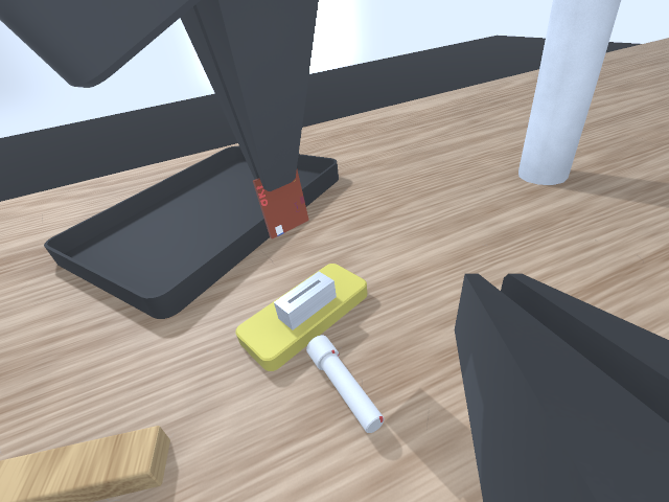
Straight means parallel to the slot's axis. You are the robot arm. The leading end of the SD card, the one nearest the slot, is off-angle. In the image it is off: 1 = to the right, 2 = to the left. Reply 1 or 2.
1

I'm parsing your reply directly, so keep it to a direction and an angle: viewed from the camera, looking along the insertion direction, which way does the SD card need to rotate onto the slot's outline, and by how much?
counterclockwise 4°

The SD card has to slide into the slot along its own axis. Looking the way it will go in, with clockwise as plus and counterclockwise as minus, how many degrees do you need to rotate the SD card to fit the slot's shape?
-4°

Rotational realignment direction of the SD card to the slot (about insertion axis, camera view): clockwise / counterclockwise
counterclockwise

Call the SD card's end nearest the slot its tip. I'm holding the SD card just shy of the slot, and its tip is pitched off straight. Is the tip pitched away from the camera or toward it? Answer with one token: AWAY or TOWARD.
TOWARD

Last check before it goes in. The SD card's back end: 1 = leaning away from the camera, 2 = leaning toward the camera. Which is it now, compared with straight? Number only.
1

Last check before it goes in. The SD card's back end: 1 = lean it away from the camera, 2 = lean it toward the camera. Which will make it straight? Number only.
2

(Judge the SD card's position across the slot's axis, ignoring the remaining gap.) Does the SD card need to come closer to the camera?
Yes.
